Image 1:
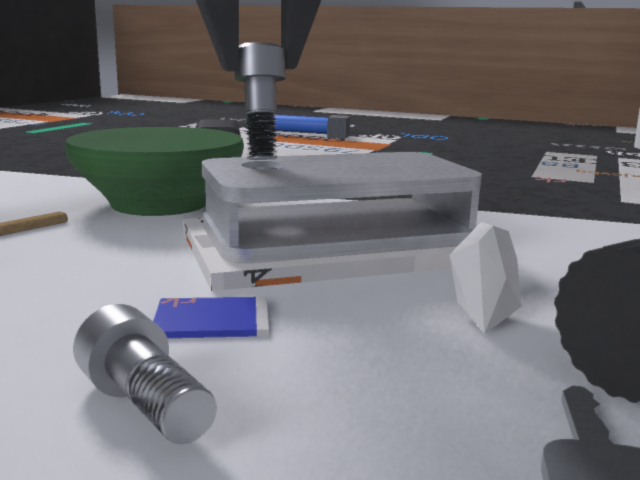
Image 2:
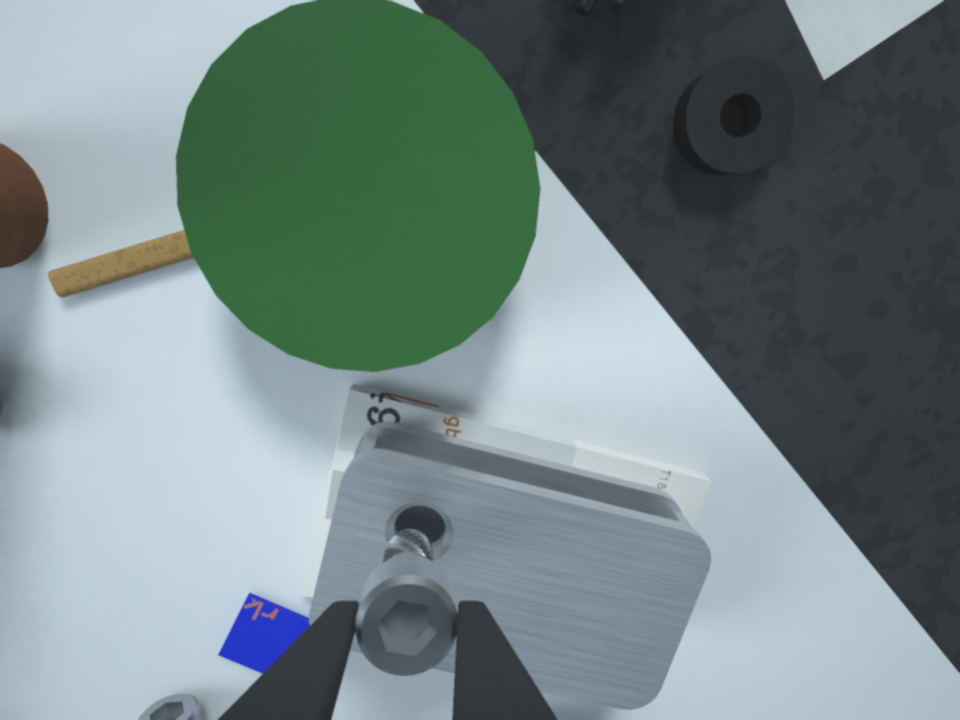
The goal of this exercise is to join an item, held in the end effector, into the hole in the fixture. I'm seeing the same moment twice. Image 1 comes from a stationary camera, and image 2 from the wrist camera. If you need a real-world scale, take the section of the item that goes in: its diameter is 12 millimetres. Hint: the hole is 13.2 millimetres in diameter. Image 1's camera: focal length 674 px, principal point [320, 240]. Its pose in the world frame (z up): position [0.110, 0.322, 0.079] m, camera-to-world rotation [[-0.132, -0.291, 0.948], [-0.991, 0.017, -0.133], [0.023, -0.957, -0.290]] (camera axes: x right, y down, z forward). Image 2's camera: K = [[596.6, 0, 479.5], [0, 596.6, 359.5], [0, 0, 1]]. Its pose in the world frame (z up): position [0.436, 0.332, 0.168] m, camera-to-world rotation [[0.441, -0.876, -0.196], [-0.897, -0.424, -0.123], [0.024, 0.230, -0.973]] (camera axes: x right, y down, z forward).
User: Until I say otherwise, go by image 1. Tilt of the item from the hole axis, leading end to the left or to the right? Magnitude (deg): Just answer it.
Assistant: Right, 1°

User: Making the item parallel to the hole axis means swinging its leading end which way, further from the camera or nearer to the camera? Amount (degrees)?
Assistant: Further, 13°

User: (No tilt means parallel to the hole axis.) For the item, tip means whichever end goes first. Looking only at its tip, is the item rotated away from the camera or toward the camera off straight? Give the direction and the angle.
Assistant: Toward the camera, 13°

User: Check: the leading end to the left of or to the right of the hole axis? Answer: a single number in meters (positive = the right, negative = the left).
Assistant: -0.0005

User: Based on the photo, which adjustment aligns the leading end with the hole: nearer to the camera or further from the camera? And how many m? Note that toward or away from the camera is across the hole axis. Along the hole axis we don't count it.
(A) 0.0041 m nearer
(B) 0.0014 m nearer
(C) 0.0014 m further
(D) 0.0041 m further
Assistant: D

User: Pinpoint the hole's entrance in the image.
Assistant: [263, 164]

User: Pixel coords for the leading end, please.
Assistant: [262, 159]

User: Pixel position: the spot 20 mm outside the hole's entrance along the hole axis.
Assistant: [263, 111]

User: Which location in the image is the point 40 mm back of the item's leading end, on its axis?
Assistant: [259, 49]

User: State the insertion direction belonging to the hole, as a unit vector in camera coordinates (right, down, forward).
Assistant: [-0.02, 0.96, 0.29]

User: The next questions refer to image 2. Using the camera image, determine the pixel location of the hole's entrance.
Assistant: [419, 533]

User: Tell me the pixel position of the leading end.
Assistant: [408, 551]

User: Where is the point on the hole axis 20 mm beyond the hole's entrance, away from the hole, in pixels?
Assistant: [412, 580]

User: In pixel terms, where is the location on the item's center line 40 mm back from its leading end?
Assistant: [407, 626]

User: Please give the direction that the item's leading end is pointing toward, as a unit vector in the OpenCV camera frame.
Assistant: [-0.11, -0.02, 0.99]

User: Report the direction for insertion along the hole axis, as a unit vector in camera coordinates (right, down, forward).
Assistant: [-0.02, -0.23, 0.97]

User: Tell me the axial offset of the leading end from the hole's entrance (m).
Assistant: 0.0030 m

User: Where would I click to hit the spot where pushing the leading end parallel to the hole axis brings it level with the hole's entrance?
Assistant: [409, 545]

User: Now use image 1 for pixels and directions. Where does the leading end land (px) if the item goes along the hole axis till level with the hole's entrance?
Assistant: [262, 167]

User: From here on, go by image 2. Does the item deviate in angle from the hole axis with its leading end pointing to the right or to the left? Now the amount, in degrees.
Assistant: Left, 3°
